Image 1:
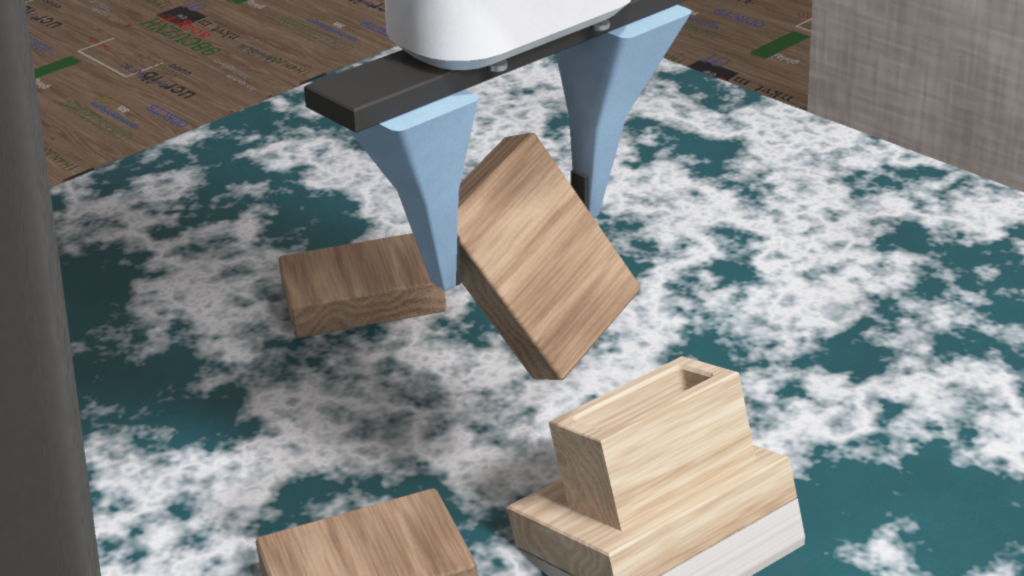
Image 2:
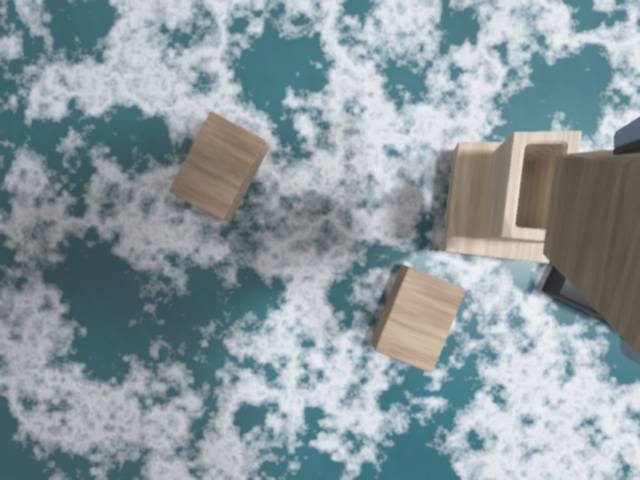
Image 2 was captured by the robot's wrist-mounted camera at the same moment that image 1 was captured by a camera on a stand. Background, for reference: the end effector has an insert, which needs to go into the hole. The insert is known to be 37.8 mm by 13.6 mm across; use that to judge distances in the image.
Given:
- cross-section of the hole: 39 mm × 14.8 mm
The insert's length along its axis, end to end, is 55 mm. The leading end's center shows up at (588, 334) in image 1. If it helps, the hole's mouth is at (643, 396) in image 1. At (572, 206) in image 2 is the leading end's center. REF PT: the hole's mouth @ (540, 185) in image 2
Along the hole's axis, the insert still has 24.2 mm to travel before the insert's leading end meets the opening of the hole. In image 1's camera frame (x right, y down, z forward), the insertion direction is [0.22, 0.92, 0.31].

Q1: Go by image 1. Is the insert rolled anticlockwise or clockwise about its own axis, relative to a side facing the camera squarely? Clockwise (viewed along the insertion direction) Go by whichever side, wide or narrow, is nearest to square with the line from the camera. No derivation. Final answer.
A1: Anticlockwise
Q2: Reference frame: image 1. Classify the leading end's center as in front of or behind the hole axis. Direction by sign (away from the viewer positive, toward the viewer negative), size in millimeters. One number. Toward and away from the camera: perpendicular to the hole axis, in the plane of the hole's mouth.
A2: -7.1
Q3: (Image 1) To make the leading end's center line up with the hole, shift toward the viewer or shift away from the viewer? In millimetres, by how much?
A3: Away, 7.1 mm
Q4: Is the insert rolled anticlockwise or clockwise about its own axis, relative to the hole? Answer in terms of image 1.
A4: Anticlockwise
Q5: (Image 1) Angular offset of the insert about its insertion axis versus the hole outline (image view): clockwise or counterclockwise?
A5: counterclockwise
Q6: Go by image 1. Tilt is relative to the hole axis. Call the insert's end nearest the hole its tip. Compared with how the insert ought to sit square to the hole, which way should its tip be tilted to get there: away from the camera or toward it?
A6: Toward it
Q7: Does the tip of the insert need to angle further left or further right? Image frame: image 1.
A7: Further left
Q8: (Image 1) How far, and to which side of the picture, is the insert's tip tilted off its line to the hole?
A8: 20° to the right
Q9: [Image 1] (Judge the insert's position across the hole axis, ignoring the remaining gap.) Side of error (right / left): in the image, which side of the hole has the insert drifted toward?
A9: Left
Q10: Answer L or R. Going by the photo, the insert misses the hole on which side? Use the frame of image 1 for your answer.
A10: L
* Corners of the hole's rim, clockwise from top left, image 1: (573, 417), (679, 365), (712, 375), (604, 429)
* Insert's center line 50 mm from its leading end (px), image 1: (487, 192)
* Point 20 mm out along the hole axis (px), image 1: (629, 331)
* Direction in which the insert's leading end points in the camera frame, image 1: [0.55, 0.75, 0.37]
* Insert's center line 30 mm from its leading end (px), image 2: (625, 231)
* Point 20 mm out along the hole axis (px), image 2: (569, 173)
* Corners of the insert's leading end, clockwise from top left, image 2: (558, 157), (605, 152), (585, 253), (544, 252)
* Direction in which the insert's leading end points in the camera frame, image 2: [0.41, -0.32, 0.85]
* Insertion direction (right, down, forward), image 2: [0.30, 0.02, 0.95]
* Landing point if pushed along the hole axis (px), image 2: (536, 214)
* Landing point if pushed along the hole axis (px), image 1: (607, 414)
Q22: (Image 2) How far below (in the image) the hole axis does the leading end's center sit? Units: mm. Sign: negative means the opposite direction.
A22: 11.9
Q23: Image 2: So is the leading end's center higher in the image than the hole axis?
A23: No
